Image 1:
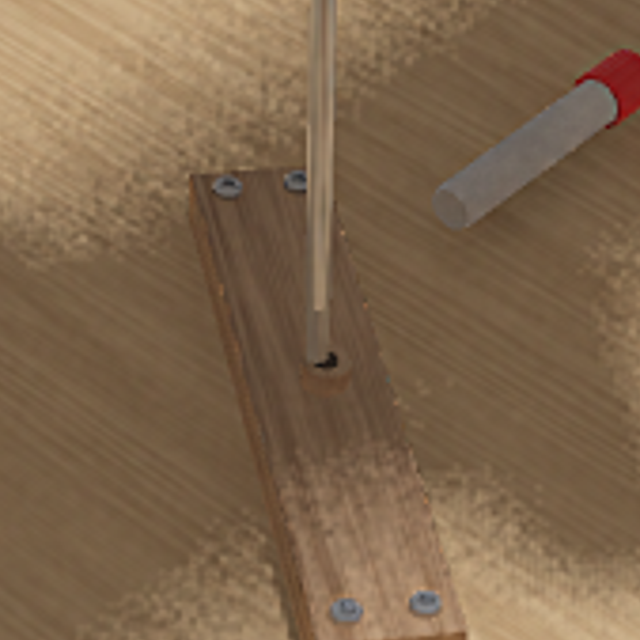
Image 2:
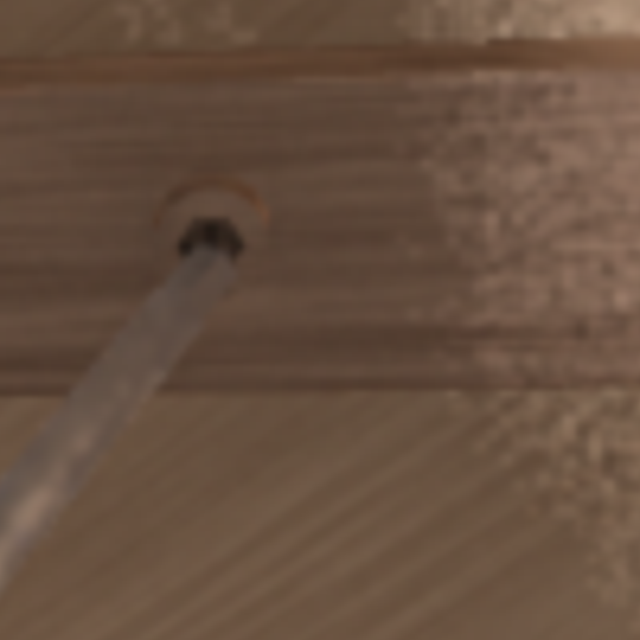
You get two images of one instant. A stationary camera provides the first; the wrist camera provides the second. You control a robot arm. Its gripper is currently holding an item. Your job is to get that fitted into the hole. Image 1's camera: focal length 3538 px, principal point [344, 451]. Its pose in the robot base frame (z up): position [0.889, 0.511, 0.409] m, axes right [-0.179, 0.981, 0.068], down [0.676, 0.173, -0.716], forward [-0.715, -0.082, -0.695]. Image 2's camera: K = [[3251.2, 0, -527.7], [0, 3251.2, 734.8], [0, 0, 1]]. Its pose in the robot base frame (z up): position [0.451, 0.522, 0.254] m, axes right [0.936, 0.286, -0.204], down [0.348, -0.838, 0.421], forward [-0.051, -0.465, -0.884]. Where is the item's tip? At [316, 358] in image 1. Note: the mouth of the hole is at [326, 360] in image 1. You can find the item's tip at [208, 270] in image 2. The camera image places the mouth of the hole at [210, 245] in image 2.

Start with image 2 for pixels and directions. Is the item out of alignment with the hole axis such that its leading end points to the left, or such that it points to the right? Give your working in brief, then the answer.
Leading end at [208, 270]
50 mm back along its center line: [9, 523]
If it were straight, that would be at [205, 529]
The difference has a component of 196.2 px to the left
At about 17.72 px/mm, that's 196.2 / 17.72 = 11.1 mm
Its rear end leans asin(11.1 / 50) = 13° that way, so its leading end points to the right
Answer: right
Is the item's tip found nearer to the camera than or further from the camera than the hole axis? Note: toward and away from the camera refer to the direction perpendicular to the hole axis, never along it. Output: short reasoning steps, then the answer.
Image 2: leading end at [208, 270], hole at [210, 245]
Image 1: leading end at [316, 358], hole at [326, 360]
Let g be the gap along the axis, d the offset away from image 2's camera, and s the offset to the right in image 2
s ≈ -0.1 mm
In image 2 it looks 1.7 mm out along the axis: 0.28 g + 0.96 d = 1.7
In image 1 it looks 0.2 mm out along the axis: 0.74 g - 0.17 d - 0.65 s = 0.2
Solving: g = 0.6 mm, d = 1.6 mm
Answer: further
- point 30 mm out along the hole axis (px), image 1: [339, 217]
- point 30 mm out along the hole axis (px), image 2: [209, 383]
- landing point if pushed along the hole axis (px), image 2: [208, 268]
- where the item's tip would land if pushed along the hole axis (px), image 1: [316, 360]
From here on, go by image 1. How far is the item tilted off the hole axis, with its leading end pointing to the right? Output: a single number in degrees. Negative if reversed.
3
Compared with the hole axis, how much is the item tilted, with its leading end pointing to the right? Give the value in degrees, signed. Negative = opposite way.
3
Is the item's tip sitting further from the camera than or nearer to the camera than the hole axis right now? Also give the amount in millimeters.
0.3 mm nearer
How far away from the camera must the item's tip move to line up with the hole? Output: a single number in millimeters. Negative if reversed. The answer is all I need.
0.3
